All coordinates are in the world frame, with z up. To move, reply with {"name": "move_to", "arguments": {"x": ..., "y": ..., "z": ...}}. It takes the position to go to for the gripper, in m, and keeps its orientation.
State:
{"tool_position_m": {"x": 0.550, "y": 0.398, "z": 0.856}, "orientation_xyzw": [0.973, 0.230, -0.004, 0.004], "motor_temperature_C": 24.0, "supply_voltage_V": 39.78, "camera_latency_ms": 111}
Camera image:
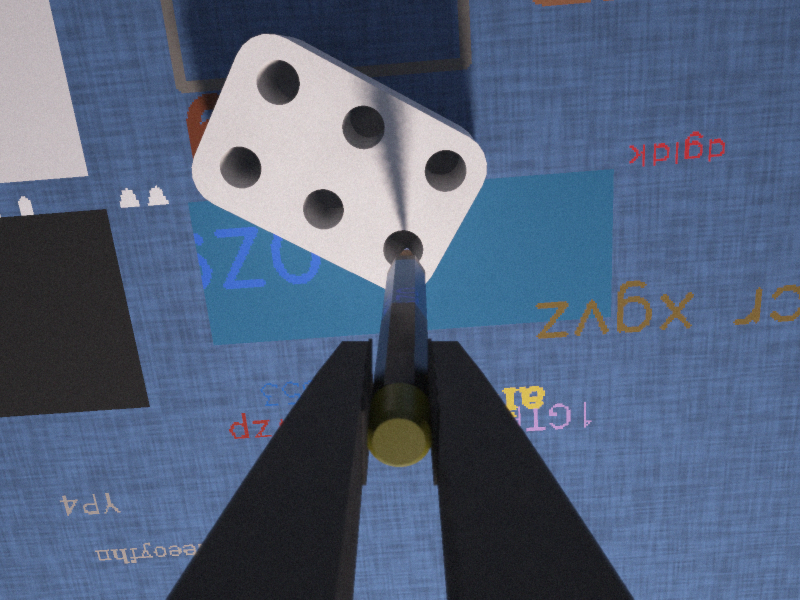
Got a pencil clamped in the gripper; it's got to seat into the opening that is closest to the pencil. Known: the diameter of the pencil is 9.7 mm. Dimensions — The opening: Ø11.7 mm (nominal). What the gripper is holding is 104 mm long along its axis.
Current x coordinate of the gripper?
0.550
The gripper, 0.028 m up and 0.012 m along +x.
{"name": "move_to", "arguments": {"x": 0.562, "y": 0.398, "z": 0.884}}
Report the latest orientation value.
[0.973, 0.230, -0.004, 0.004]
